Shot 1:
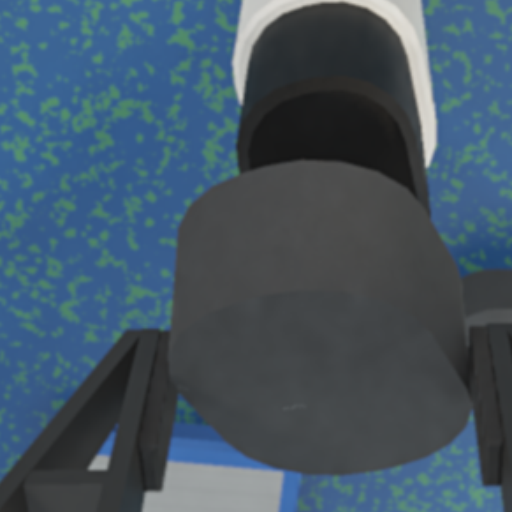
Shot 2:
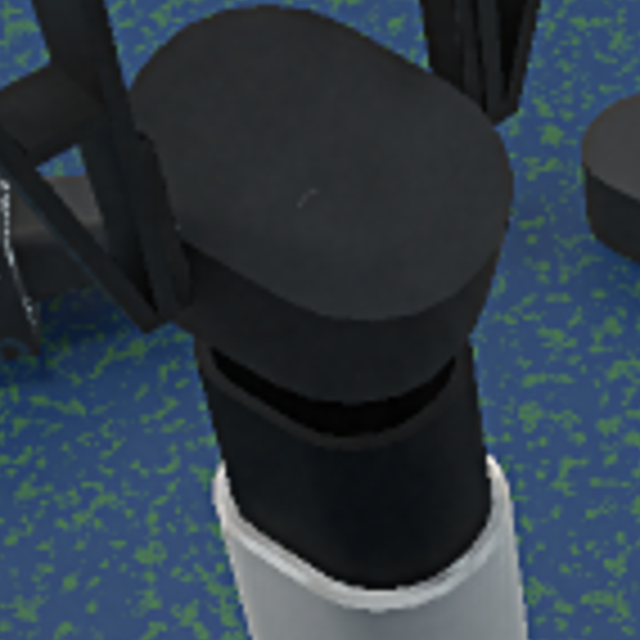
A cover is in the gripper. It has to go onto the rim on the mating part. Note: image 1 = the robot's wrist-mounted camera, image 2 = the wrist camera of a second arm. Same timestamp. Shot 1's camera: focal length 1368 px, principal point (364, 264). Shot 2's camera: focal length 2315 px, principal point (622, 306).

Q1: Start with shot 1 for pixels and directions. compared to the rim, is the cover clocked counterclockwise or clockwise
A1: counterclockwise
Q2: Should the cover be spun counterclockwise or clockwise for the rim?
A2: Clockwise
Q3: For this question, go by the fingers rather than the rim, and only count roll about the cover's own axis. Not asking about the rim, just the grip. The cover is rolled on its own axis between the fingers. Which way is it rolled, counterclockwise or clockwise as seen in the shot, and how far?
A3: Counterclockwise, 21.2°
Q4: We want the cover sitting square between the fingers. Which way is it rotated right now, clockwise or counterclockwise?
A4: Right now it's rotated counterclockwise, by 21.2°.
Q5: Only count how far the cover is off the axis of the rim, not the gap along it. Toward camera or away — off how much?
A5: 1 mm away from the camera.
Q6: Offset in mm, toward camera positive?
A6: -1 mm
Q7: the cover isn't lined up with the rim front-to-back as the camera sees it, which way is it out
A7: back, away from the camera
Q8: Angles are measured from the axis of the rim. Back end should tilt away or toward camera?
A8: toward
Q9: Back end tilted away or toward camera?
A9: away
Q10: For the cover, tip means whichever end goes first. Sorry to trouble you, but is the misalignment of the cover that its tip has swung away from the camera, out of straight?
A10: No
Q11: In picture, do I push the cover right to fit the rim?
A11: Yes
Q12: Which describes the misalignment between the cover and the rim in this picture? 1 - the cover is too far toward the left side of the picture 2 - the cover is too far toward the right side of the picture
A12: 1
